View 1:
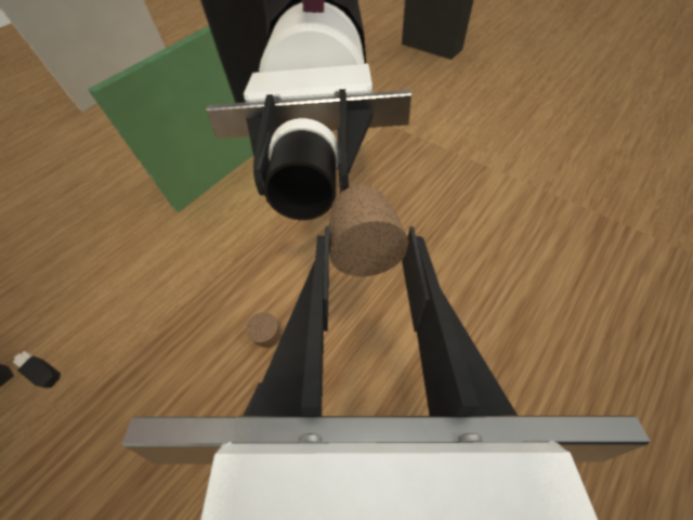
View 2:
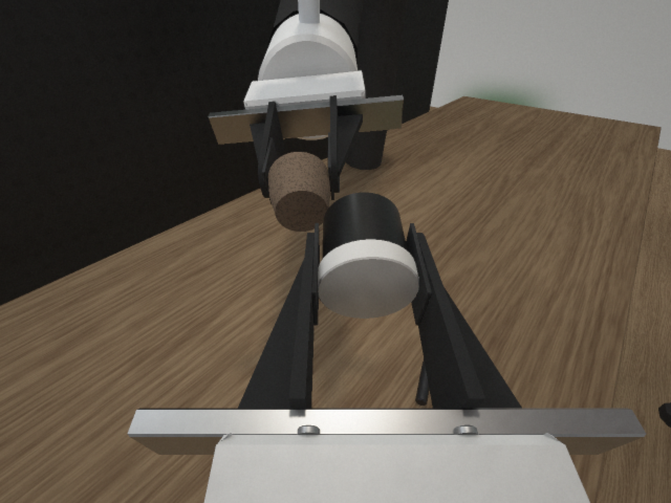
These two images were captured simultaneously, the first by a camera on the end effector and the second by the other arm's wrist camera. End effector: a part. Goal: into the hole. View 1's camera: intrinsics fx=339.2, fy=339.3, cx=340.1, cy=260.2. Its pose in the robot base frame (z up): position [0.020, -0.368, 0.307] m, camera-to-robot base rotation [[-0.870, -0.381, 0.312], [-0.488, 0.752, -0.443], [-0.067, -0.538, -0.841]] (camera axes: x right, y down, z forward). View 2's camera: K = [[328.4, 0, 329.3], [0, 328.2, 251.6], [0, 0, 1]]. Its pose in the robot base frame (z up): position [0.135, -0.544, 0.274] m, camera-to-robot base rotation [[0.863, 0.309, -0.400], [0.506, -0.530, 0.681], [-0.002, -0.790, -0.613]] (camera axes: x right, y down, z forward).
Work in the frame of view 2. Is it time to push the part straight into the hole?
Not yet. Tilt the part's rear end 6.3° to the right, pivoting on its leading end. Shift the part 24 mm to the right and 2 mm toward the viewer. Then guide it straight in.
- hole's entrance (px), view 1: [300, 193]
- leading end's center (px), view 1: [358, 208]
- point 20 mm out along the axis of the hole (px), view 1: [296, 225]
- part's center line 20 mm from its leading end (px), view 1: [367, 243]
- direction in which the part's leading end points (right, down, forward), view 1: [-0.12, -0.74, 0.66]
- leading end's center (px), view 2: [301, 212]
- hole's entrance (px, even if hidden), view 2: [361, 223]
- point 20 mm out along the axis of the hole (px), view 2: [358, 192]
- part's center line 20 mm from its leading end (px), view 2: [299, 184]
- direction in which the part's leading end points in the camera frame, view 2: [0.11, 0.72, -0.69]
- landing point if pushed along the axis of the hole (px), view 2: [300, 227]
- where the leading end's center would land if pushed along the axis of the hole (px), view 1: [357, 193]
